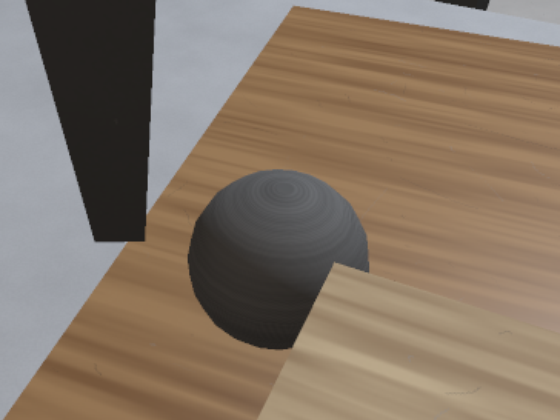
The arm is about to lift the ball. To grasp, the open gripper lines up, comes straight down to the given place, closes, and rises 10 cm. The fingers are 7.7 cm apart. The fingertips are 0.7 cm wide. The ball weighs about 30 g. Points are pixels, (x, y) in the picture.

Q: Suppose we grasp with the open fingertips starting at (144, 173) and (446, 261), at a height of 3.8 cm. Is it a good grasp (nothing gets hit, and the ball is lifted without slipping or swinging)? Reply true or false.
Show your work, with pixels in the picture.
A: Way in: clear.
The fingers overlap it by 0.8 cm from their tips.
They meet a corner or a slope.
That's too steep for friction to hold.
Answer: false
